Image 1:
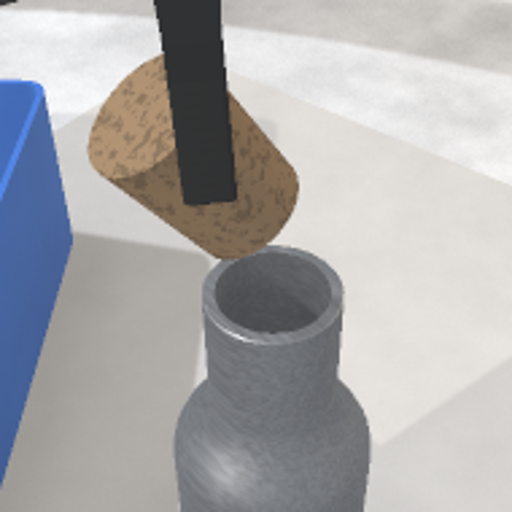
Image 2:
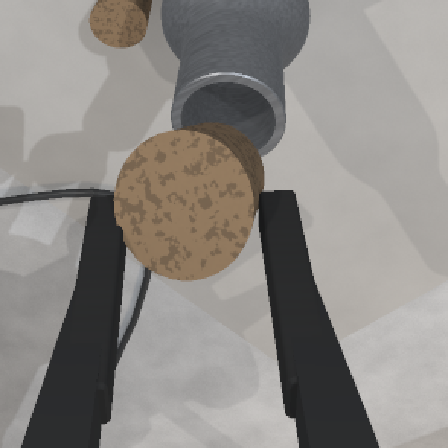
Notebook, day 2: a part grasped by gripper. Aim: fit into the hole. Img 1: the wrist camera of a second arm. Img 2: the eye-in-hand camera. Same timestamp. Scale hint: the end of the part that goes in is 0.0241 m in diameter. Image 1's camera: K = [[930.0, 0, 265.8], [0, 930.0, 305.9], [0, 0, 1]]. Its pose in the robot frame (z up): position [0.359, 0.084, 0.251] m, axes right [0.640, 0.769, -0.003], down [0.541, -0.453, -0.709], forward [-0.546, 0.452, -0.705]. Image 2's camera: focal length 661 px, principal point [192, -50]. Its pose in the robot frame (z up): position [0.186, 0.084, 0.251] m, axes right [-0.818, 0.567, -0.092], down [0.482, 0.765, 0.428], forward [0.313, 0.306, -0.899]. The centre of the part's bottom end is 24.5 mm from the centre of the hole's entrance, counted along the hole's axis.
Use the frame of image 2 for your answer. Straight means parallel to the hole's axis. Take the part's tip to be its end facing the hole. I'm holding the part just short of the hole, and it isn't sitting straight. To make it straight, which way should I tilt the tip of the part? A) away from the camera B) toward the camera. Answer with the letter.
B
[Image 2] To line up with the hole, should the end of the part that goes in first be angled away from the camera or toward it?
toward
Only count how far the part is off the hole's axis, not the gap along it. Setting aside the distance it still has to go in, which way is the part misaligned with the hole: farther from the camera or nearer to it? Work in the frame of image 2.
Nearer
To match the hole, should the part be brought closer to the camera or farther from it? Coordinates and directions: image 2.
Farther
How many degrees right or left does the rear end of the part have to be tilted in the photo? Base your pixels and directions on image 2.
9° right.
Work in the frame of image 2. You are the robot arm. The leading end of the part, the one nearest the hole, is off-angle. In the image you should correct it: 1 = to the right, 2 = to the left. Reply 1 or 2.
2
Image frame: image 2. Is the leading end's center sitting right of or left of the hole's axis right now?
left
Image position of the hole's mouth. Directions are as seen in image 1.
[272, 291]
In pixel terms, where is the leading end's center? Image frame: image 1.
[247, 207]
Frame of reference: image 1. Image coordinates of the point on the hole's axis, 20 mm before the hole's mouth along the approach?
[273, 216]
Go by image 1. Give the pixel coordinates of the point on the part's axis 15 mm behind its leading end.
[199, 162]
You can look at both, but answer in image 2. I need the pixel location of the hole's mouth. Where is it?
[227, 120]
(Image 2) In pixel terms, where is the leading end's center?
[213, 175]
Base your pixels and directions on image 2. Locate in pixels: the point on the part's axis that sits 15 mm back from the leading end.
[199, 188]
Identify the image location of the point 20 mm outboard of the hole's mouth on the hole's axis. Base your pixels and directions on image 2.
[224, 178]
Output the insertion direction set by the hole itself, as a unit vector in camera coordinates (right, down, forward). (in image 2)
[0.09, -0.43, 0.90]
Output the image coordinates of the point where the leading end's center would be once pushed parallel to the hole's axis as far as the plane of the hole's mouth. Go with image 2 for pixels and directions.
[219, 104]
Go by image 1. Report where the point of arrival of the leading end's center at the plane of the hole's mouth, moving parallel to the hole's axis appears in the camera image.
[249, 300]
